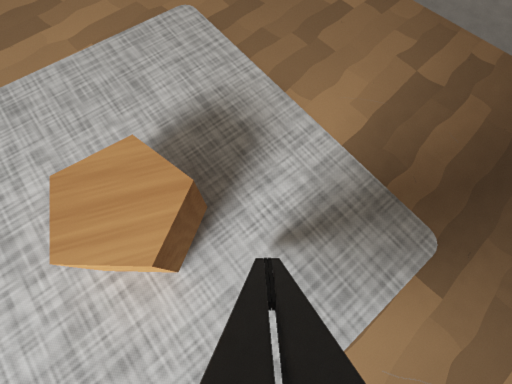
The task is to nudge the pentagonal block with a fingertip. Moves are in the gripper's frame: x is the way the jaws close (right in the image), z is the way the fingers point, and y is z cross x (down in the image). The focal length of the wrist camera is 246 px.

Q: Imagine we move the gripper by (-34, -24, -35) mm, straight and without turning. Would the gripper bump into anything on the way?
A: No

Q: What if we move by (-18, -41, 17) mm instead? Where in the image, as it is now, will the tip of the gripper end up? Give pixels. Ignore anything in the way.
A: (234, 183)

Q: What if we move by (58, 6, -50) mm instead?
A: (420, 355)

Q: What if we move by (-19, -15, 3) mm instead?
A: (234, 236)
